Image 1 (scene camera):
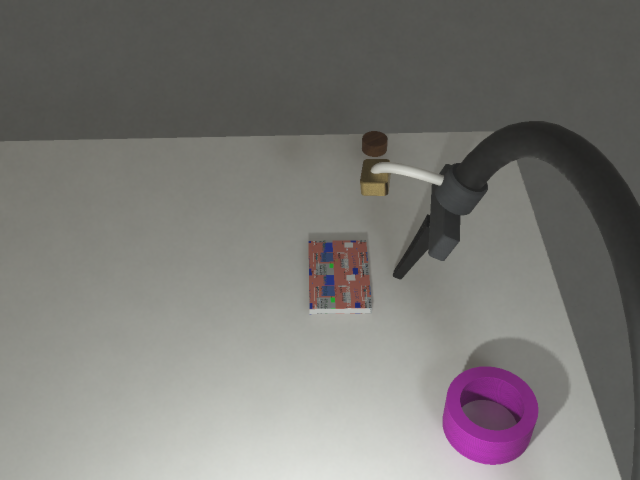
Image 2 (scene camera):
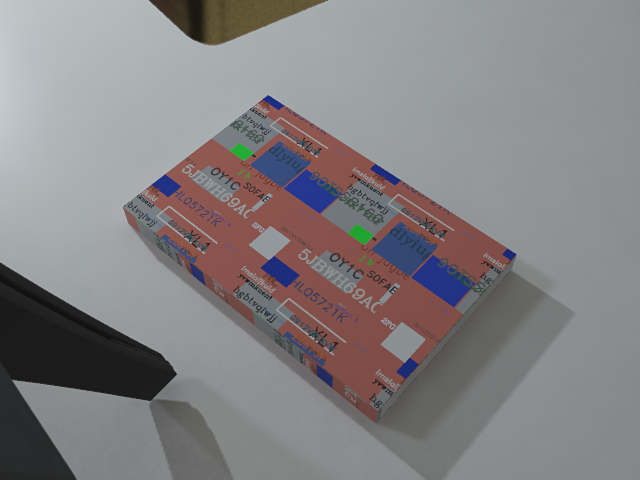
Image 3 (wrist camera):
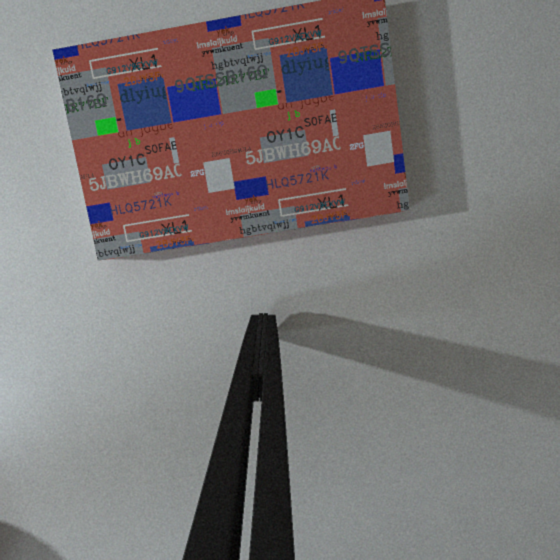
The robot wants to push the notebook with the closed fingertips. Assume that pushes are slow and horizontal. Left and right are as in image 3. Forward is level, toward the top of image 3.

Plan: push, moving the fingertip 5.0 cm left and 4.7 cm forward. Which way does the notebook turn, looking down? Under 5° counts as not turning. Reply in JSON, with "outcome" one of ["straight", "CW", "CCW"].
{"outcome": "CW"}
